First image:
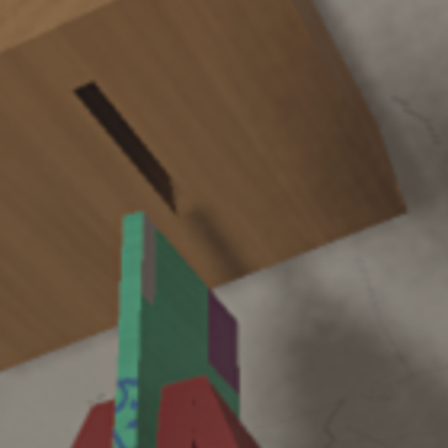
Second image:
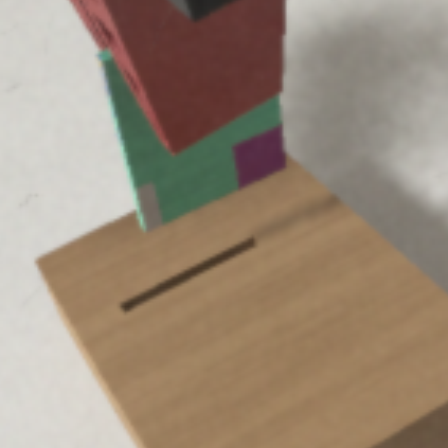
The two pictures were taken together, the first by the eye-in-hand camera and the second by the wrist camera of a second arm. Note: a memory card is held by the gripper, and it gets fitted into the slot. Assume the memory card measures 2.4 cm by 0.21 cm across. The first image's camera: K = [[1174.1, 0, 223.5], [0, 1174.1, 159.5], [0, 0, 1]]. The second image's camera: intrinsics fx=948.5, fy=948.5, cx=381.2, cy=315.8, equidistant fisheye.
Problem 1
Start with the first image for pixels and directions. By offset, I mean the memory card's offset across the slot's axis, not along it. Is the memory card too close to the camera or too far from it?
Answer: Too far
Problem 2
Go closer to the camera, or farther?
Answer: Closer.
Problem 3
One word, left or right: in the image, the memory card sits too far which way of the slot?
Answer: right
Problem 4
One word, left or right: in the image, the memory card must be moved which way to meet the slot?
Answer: left
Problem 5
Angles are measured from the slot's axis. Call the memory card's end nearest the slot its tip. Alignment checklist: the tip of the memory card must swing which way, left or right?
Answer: left
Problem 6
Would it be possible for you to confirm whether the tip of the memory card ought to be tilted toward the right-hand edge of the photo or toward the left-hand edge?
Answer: It ought to be tilted toward the left-hand edge.
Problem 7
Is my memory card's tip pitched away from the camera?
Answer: No.
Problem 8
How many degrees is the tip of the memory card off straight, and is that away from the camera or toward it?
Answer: 4°, toward the camera
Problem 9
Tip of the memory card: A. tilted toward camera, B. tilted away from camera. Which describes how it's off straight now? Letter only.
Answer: A
